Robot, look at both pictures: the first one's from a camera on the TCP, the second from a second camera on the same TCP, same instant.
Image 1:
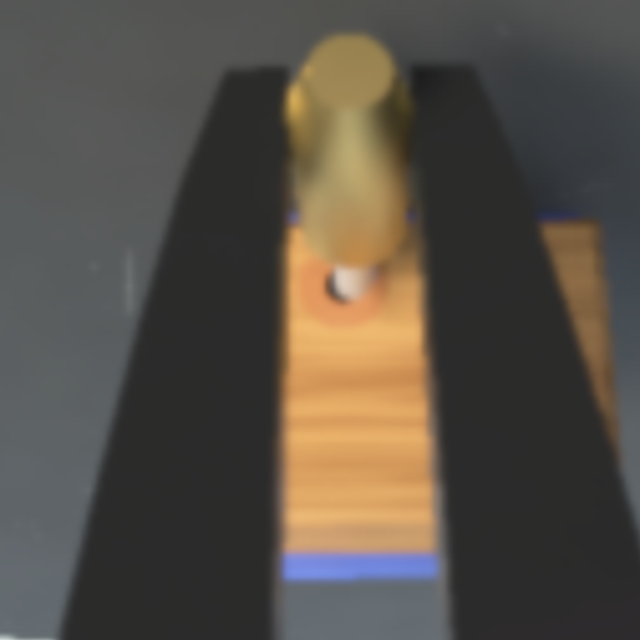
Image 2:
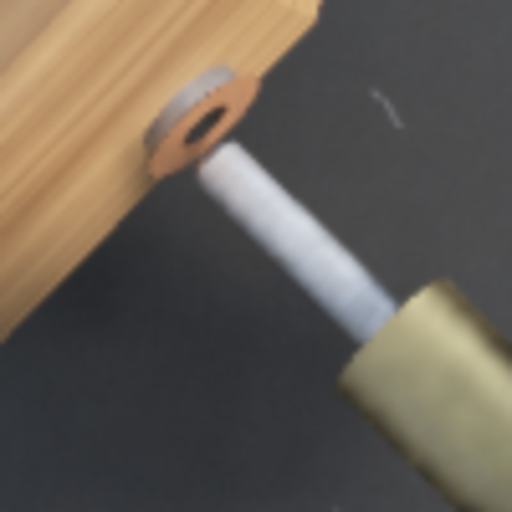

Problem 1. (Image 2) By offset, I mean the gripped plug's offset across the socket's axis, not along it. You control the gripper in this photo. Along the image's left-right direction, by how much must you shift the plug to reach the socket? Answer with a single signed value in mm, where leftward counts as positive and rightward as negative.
-1.2 mm
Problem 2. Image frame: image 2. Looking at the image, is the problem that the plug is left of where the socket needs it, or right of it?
It's left of it.
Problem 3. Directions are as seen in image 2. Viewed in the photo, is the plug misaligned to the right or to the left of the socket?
Left
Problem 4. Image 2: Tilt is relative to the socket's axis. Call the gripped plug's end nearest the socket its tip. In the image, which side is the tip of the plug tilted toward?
Left
